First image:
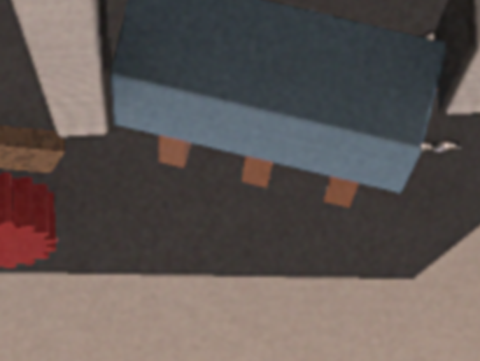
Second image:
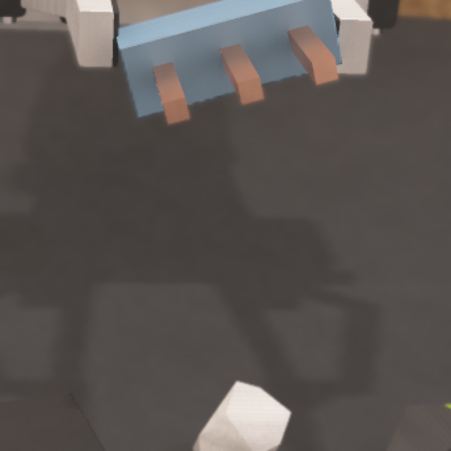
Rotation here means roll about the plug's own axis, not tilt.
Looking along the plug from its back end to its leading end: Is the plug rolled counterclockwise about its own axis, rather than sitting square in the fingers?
no

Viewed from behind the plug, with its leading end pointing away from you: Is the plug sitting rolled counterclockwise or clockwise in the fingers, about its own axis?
clockwise

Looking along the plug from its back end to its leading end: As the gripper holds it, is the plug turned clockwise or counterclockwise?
clockwise

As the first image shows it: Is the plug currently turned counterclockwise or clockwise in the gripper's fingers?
clockwise

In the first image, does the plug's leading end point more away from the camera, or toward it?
away
